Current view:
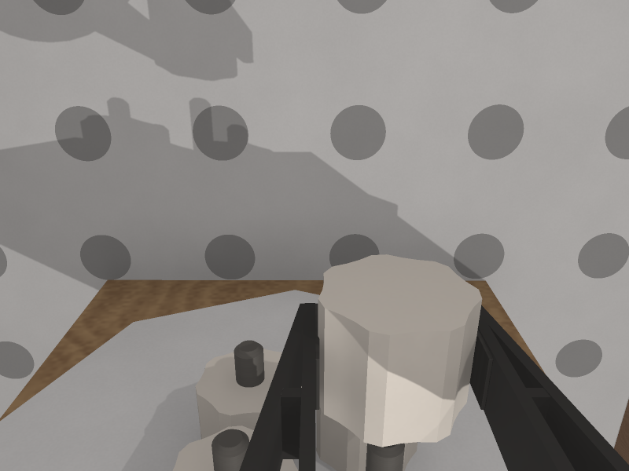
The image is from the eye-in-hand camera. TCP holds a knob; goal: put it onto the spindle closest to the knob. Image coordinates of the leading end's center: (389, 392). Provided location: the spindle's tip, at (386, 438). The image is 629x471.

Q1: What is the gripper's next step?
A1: It's lined up and straight, so guide it straight on.
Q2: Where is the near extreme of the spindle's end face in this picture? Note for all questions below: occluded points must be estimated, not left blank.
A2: (385, 447)
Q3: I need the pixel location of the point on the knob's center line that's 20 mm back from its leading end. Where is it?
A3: (396, 303)
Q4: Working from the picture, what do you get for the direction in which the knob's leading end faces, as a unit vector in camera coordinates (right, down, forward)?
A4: [0.00, 0.92, 0.40]
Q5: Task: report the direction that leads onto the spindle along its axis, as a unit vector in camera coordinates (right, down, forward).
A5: [0.00, 0.92, 0.40]
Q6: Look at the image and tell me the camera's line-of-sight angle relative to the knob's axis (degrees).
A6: 50°
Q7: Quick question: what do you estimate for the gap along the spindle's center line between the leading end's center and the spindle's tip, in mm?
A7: 11.7 mm
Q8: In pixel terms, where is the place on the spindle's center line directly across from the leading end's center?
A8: (389, 392)
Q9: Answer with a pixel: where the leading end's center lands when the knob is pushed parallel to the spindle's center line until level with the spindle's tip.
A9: (386, 438)
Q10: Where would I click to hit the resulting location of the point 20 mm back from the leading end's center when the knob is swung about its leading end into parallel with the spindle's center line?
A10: (396, 303)
